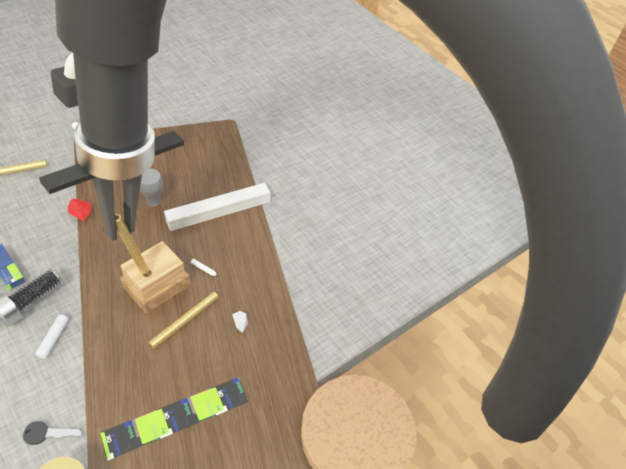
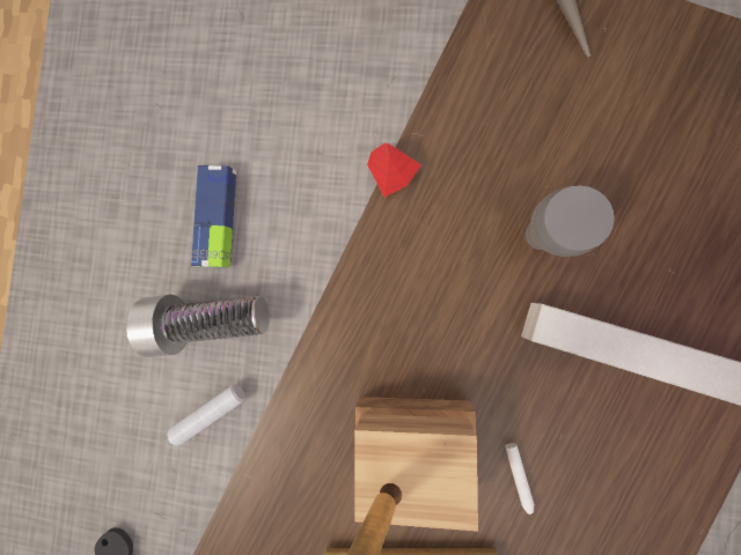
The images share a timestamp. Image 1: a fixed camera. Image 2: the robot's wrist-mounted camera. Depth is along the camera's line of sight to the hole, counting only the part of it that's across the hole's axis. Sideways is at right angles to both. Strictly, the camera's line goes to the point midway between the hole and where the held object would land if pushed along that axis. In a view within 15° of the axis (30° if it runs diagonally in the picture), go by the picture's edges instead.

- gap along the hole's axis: 0.75 cm
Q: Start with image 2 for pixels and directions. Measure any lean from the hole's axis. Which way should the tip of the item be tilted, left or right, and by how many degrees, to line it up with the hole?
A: Left, 8.3 degrees
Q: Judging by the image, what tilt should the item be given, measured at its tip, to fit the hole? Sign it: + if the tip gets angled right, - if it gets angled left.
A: -8.3°
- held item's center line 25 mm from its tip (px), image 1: (136, 255)
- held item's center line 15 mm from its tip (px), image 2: (375, 526)
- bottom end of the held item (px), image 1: (144, 269)
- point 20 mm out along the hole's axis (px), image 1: (144, 261)
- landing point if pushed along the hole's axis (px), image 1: (145, 274)
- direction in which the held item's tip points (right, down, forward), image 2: [0.26, 0.10, 0.96]
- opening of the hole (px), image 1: (147, 273)
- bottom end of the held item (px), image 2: (384, 504)
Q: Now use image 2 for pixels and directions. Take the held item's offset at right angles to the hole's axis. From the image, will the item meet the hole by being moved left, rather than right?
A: No
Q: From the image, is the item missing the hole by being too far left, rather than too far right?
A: Yes
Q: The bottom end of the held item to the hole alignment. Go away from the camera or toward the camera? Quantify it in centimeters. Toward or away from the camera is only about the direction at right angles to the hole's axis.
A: 0.03 cm toward
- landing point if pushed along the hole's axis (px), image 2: (385, 494)
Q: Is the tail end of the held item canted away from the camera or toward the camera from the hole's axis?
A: toward
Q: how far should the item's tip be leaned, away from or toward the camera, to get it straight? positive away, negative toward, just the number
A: -2.1°
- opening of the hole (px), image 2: (390, 494)
